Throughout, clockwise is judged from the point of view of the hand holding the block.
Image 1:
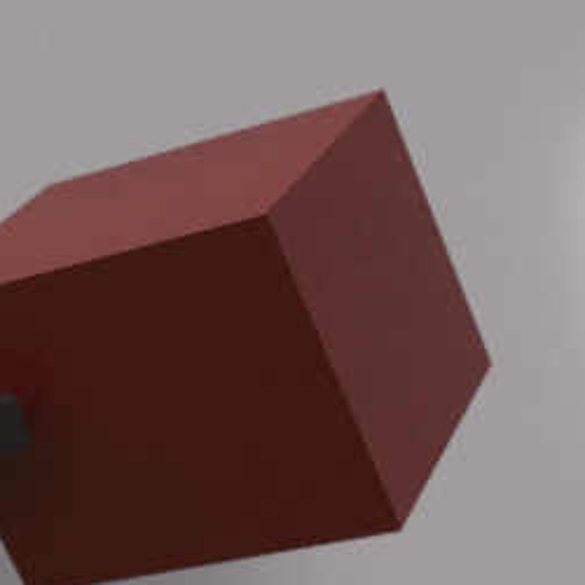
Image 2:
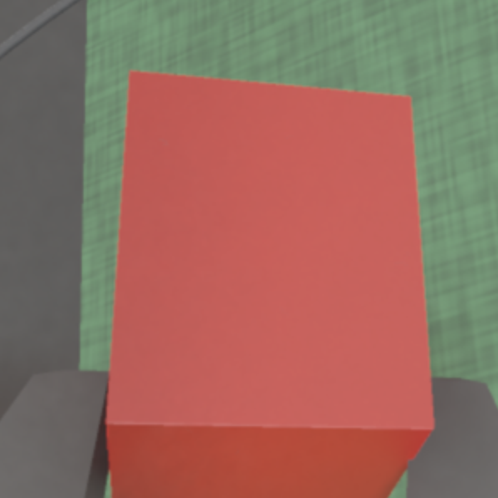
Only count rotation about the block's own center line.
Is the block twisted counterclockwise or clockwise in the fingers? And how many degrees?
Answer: Clockwise, 14 degrees
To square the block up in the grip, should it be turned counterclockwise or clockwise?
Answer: Counterclockwise
